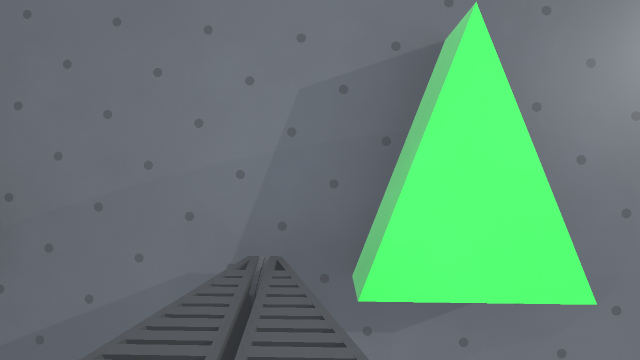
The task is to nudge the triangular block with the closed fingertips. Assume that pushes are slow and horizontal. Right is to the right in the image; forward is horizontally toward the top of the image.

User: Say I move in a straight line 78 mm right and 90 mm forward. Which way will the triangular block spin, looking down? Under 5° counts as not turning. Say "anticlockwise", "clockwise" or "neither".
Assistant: clockwise

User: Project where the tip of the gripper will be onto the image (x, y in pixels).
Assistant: (476, 26)
